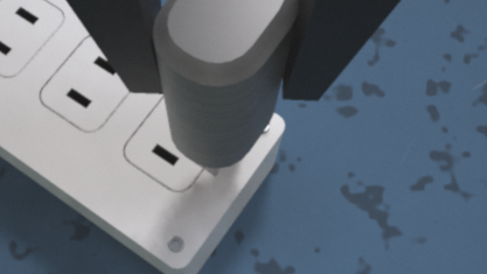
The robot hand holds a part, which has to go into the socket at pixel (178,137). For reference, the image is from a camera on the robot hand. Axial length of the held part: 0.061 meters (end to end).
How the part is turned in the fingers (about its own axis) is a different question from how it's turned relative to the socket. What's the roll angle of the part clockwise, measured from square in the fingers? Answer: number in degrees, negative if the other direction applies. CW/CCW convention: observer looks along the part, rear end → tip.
+31
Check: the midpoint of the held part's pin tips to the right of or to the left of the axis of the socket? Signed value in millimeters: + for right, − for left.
+11.2
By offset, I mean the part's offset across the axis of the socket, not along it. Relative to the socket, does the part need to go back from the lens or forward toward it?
Back from the lens, 6.6 mm.
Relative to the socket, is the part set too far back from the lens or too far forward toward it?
Too far forward toward the lens, 6.6 mm.
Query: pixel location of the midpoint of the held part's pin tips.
(221, 149)
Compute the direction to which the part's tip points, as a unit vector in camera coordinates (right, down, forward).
[0.06, 0.30, 0.95]
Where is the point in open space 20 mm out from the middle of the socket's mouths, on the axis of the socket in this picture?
(174, 104)
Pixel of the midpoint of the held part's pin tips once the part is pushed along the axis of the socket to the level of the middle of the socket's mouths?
(220, 156)
